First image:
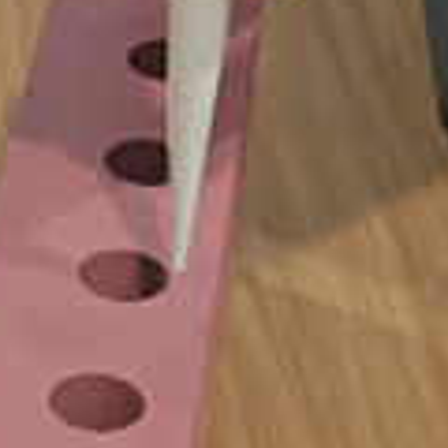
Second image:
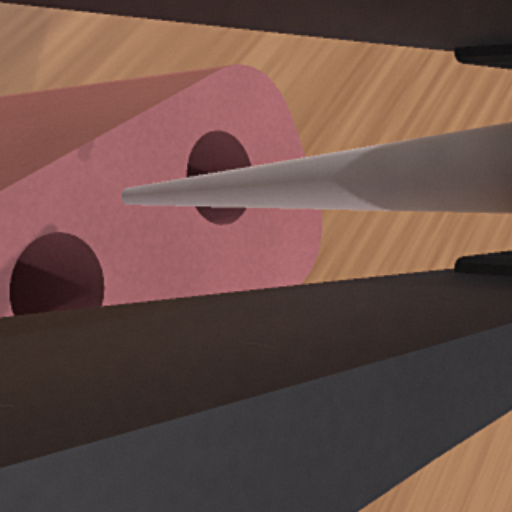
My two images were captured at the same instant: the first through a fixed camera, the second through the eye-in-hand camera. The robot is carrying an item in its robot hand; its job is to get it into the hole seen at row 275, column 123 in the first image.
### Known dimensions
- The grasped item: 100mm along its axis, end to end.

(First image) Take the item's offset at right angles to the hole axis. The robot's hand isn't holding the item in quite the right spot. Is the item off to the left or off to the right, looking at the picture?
It's off to the right.

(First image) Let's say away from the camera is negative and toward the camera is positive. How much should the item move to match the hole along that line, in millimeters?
-7.0 mm

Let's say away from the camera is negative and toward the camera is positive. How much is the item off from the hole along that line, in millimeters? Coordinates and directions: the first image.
+7.0 mm

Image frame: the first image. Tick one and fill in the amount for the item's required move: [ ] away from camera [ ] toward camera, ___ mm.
Away from camera, 7.0 mm
